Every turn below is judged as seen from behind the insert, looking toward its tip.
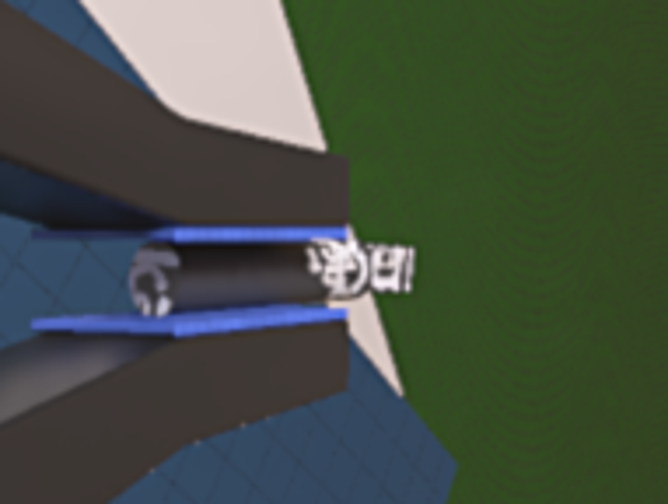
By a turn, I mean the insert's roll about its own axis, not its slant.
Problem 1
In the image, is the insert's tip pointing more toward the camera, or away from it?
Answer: Away

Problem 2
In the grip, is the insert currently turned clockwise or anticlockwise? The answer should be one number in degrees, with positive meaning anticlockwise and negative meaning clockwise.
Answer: -5
